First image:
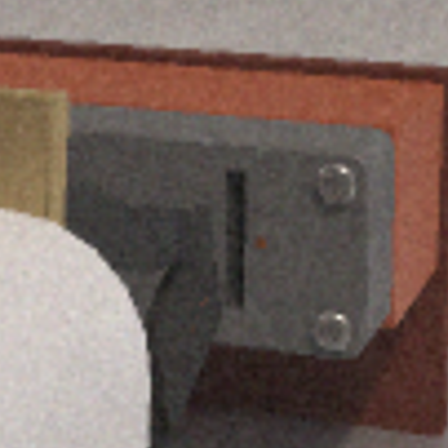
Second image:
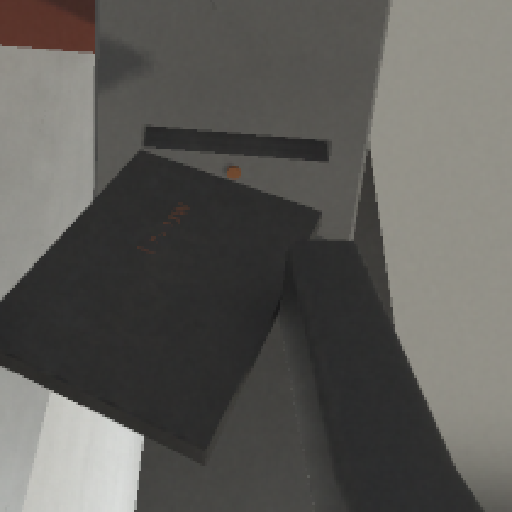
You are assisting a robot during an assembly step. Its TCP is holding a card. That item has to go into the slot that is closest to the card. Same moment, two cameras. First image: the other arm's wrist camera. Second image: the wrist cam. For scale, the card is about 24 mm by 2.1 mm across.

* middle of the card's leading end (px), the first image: (210, 260)
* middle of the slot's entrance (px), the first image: (235, 240)
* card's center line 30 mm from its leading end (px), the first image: (160, 372)
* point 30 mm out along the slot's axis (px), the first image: (184, 286)
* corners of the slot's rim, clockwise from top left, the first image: (227, 169), (246, 171), (243, 310), (224, 308)
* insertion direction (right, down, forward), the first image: [0.44, -0.15, 0.88]
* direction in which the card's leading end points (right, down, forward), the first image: [0.40, -0.51, 0.77]
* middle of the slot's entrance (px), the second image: (236, 143)
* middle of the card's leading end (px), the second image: (227, 185)
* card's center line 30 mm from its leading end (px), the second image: (92, 379)
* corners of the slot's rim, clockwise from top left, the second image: (143, 125), (331, 140), (328, 162), (142, 147)
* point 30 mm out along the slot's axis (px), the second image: (229, 323)
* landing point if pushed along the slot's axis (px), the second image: (229, 134)
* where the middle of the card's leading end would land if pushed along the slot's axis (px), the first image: (227, 245)
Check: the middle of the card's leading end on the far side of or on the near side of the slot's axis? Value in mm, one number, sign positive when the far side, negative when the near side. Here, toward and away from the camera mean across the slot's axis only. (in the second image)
-1
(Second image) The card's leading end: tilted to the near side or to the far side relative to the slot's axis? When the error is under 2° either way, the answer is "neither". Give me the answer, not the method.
neither
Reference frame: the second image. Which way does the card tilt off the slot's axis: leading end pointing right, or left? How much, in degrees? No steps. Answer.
right, 22°
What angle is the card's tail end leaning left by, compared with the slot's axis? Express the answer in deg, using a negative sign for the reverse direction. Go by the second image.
22
